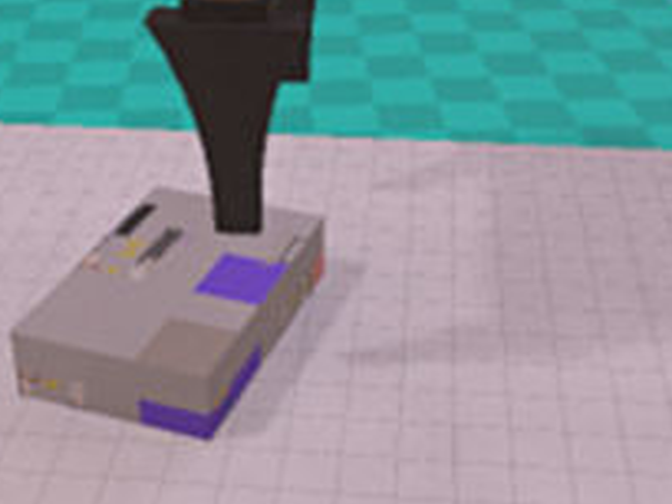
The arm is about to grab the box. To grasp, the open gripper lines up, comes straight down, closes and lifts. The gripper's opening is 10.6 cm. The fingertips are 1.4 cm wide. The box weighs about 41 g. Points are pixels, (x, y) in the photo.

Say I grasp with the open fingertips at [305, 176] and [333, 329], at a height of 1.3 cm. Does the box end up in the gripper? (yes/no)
no
